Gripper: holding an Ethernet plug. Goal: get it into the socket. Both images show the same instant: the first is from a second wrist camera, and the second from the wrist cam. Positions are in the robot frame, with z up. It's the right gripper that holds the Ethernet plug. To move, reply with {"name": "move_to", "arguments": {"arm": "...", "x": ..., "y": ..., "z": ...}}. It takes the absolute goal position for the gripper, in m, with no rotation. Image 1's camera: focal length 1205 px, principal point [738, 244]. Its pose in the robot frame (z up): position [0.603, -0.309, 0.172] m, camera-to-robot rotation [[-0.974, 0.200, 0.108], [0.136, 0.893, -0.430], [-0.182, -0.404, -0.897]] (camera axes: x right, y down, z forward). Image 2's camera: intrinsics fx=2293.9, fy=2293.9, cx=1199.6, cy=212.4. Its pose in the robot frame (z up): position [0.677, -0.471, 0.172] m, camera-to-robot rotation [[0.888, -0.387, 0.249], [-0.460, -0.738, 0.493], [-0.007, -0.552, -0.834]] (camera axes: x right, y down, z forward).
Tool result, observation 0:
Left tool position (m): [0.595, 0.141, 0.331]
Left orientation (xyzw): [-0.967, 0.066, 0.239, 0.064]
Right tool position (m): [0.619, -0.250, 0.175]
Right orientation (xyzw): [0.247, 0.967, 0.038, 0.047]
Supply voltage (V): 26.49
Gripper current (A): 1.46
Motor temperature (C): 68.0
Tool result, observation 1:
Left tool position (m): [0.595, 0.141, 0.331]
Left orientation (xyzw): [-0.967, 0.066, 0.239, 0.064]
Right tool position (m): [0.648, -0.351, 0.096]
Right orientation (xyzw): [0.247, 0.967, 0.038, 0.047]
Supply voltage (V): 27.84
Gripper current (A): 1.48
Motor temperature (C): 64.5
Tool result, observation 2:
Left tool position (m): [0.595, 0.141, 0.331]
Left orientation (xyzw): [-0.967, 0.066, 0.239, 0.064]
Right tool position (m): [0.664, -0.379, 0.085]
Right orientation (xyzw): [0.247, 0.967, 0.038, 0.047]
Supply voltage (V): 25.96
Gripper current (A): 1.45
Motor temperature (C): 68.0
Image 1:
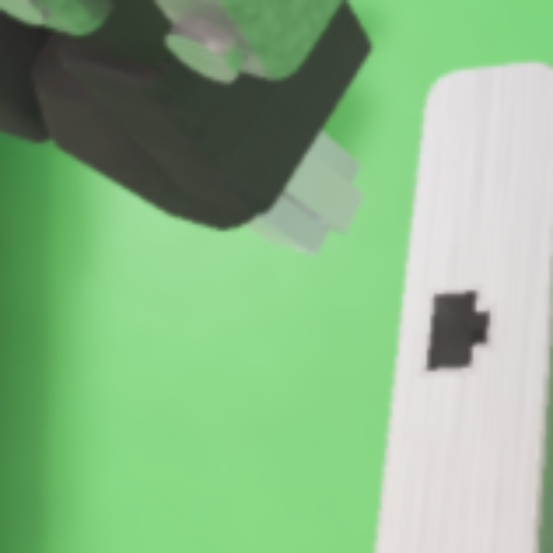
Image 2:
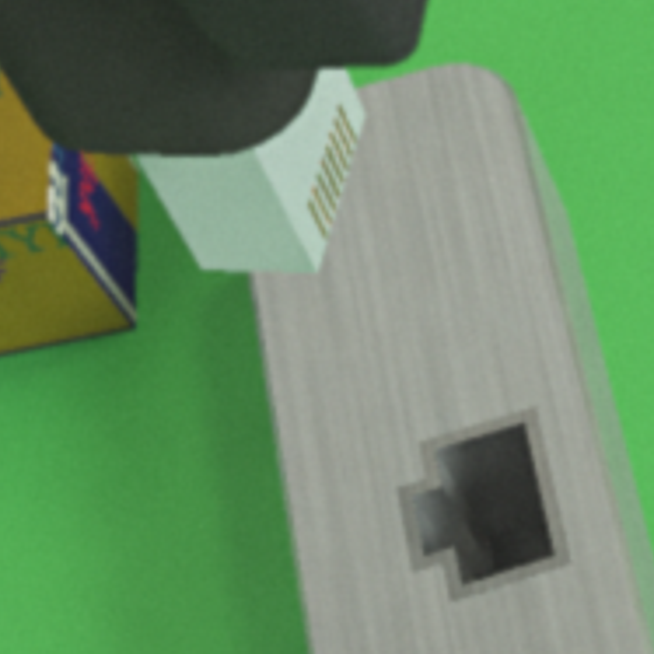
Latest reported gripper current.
1.45 A
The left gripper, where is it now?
[0.595, 0.141, 0.331]
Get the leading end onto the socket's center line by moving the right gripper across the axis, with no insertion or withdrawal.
{"name": "move_to", "arguments": {"arm": "right", "x": 0.665, "y": -0.379, "z": 0.085}}
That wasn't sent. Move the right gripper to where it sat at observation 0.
{"name": "move_to", "arguments": {"arm": "right", "x": 0.619, "y": -0.250, "z": 0.175}}
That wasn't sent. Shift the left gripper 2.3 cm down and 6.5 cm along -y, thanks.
{"name": "move_to", "arguments": {"arm": "left", "x": 0.595, "y": 0.076, "z": 0.308}}
